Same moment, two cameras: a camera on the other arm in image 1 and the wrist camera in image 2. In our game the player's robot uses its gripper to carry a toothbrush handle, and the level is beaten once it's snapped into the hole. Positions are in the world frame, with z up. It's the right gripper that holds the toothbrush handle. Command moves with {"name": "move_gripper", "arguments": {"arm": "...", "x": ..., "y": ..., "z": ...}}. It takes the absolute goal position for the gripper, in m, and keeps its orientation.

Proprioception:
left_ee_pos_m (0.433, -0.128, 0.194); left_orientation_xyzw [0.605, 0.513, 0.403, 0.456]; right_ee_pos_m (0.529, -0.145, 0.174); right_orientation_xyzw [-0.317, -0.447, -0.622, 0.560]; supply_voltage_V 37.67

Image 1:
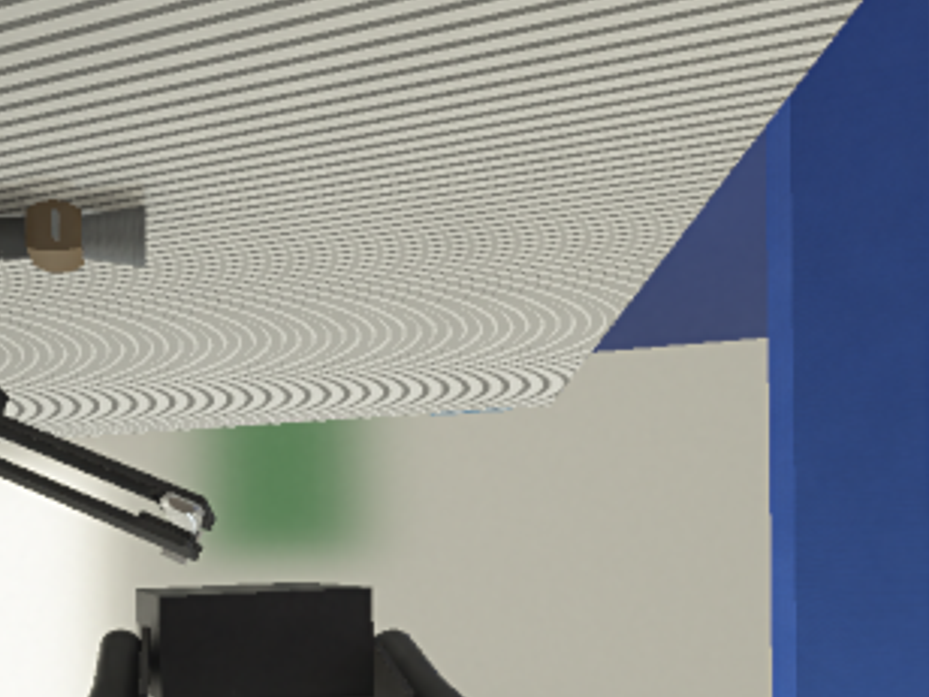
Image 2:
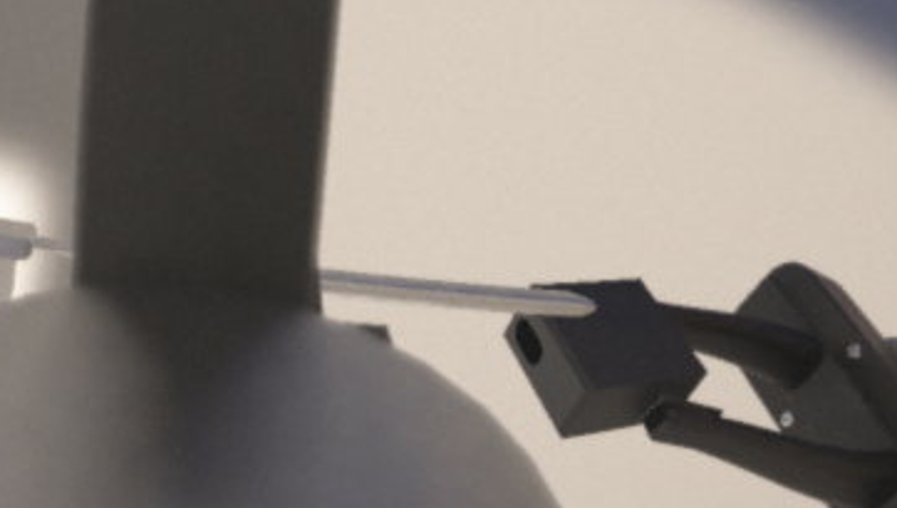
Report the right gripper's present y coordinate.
-0.145

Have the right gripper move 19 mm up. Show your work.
Now at (0.529, -0.145, 0.174)
Move by (0.000, 0.000, 0.019)
x: 0.529 + 0.000 = 0.529
y: -0.145 + 0.000 = -0.145
z: 0.174 + 0.019 = 0.193
Answer: {"name": "move_gripper", "arguments": {"arm": "right", "x": 0.529, "y": -0.145, "z": 0.193}}
